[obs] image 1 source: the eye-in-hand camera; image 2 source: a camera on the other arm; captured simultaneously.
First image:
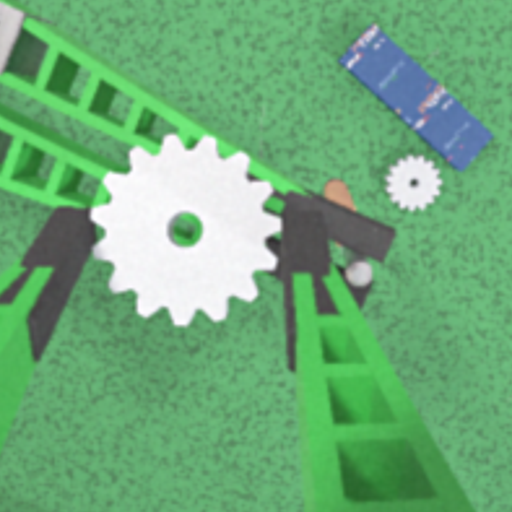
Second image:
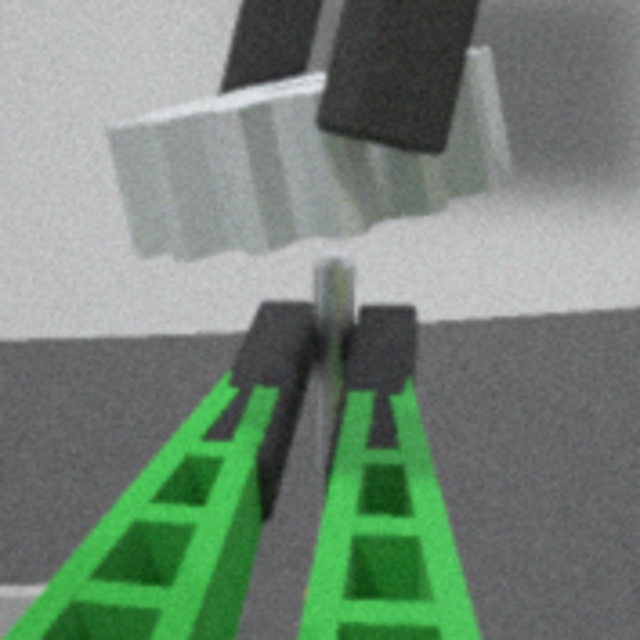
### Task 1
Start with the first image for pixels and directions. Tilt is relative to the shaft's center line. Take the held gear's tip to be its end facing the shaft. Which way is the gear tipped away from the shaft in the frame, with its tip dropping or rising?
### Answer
dropping
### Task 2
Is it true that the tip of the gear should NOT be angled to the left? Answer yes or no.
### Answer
yes
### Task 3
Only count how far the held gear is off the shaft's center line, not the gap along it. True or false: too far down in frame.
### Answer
False
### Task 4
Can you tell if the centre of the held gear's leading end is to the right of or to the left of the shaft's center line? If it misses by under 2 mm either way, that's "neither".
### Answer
left
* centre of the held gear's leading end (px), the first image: (190, 230)
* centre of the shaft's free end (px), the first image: (359, 275)
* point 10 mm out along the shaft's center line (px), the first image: (363, 286)
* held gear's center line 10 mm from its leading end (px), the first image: (185, 229)
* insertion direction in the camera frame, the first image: [0.02, -0.01, 1.00]
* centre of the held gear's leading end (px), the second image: (321, 205)
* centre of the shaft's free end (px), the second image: (334, 254)
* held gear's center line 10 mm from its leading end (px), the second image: (299, 103)
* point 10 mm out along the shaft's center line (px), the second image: (334, 180)
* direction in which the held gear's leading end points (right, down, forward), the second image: [0.18, 0.97, 0.16]
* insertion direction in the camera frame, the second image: [-0.03, 0.99, 0.13]
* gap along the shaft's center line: 13.1 mm
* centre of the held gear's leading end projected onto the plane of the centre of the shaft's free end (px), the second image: (321, 337)
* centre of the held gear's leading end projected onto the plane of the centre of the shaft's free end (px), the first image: (199, 220)
